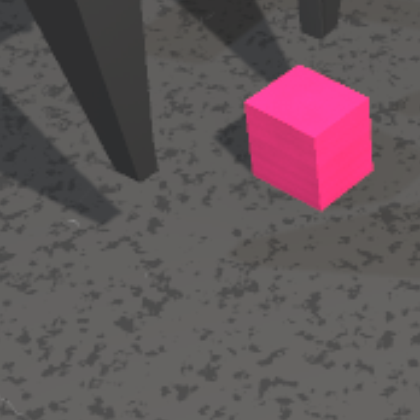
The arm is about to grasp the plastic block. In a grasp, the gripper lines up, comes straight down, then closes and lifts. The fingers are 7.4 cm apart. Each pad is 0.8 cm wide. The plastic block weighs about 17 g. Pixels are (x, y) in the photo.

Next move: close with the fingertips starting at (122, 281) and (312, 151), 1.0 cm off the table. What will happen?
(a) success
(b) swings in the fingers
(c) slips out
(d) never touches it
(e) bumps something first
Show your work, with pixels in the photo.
Way in: a finger hits the plastic block at (300, 98).
Answer: e
